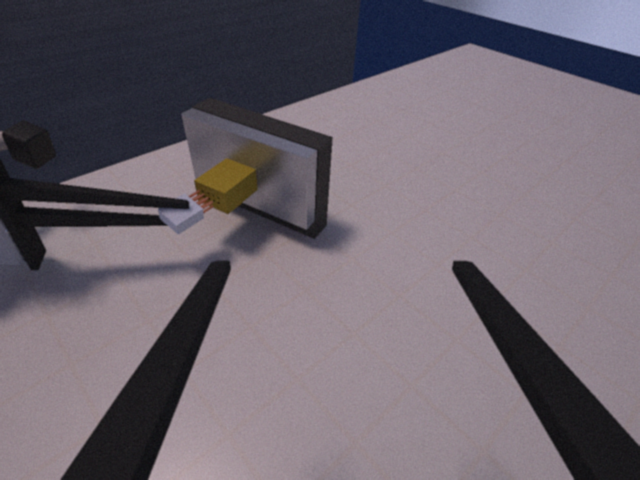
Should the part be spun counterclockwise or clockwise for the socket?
Counterclockwise

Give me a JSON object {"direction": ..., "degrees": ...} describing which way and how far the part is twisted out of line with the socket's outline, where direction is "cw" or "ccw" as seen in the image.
{"direction": "cw", "degrees": 11}

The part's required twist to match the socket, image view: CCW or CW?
CCW

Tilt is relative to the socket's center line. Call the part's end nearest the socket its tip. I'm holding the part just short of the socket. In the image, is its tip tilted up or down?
Down

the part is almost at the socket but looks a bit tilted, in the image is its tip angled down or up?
its tip is angled down.

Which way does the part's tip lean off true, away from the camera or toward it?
Toward

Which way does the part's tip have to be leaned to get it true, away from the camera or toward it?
Away

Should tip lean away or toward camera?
away

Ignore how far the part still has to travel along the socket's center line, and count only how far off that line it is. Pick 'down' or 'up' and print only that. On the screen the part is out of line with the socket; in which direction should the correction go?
down
